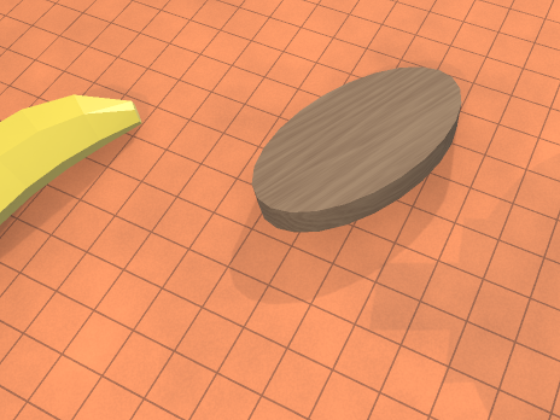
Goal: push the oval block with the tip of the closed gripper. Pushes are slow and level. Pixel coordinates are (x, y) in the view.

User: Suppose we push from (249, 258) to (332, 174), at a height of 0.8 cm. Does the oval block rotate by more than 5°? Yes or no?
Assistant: No
